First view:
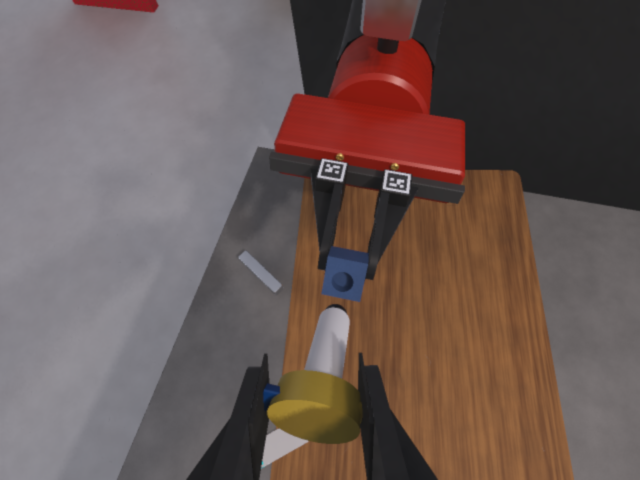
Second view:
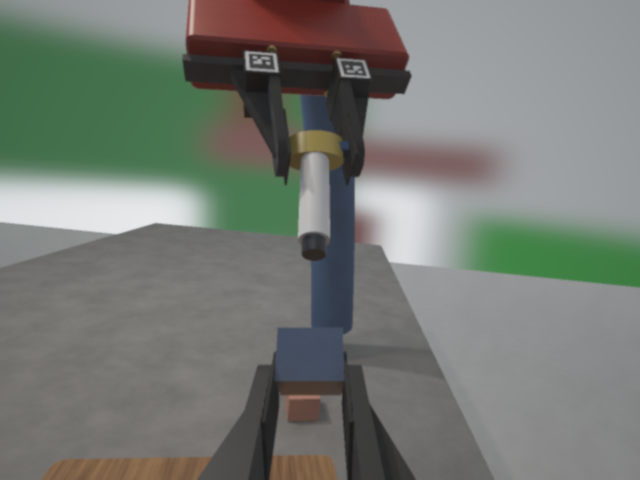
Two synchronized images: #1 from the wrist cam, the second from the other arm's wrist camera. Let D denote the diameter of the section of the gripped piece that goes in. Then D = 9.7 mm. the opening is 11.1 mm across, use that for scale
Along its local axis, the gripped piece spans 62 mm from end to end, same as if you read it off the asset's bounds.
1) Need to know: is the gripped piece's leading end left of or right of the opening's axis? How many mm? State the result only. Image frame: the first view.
0.0 mm
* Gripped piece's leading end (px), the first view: (335, 313)
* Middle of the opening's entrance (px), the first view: (342, 281)
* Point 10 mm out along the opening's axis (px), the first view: (340, 290)
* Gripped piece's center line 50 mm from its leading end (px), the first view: (319, 393)
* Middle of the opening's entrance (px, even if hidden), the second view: (312, 339)
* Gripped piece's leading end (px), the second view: (313, 255)
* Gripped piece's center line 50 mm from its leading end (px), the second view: (314, 159)
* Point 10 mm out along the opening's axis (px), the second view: (313, 312)
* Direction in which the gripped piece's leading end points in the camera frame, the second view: [0.00, 0.84, -0.54]
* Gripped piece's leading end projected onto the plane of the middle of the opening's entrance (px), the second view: (312, 339)
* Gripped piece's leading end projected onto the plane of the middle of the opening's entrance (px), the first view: (342, 281)
